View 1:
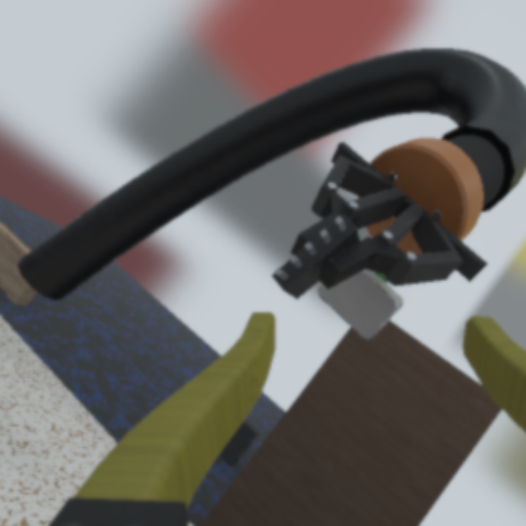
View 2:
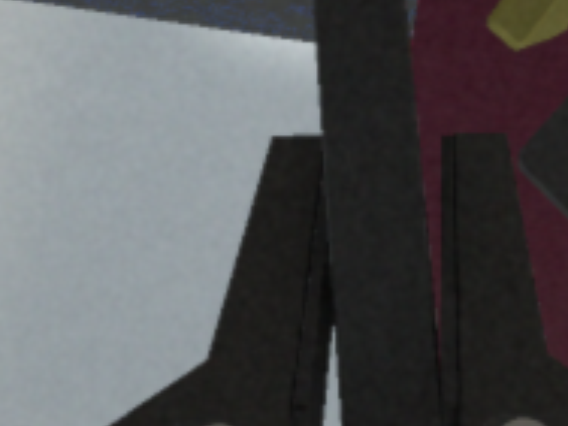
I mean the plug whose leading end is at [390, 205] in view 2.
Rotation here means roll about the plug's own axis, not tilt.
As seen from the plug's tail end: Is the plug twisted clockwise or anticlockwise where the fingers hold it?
anticlockwise

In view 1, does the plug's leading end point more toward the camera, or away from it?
toward
